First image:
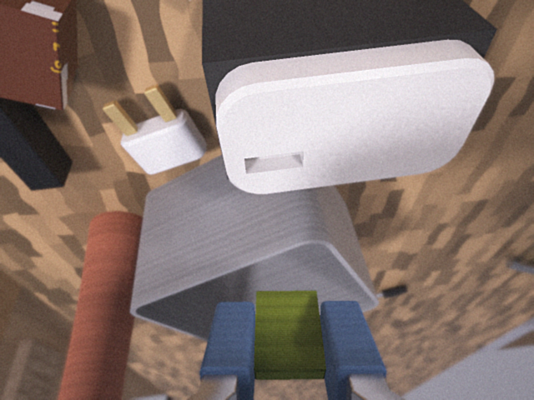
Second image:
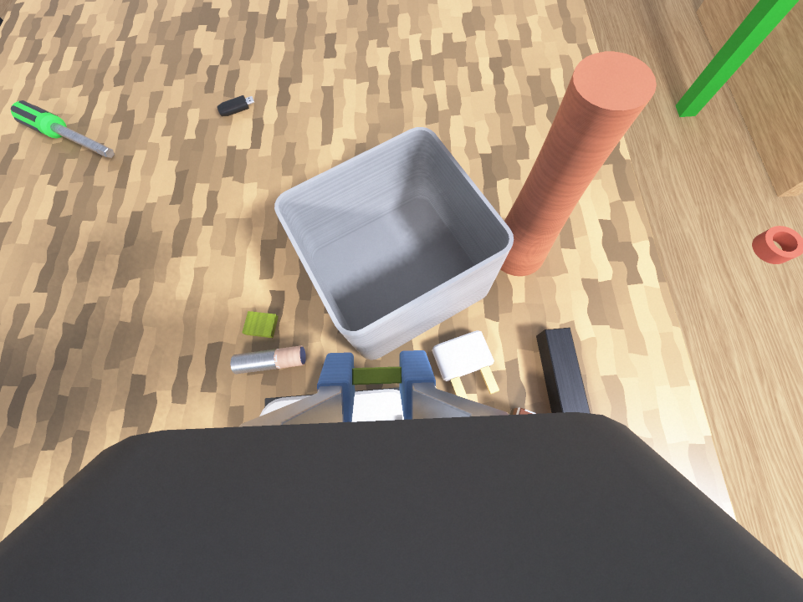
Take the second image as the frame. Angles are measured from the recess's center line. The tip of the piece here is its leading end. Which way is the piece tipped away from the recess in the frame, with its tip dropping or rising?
rising
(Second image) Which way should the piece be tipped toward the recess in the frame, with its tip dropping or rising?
dropping
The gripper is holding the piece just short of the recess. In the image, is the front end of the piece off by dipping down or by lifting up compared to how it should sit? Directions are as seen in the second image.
up
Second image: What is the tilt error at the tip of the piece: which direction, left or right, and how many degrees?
Left, 7.0°
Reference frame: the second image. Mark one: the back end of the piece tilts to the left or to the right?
right
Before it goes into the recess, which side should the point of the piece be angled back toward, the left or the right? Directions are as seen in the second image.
It should be angled back toward the right.
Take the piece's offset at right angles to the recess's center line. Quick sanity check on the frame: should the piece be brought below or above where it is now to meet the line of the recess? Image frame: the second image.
Below
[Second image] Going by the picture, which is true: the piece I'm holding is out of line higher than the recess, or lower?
higher
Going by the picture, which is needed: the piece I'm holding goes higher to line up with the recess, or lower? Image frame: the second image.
lower
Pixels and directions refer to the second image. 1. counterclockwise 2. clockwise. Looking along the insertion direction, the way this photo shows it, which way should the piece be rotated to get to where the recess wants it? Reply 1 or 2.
1
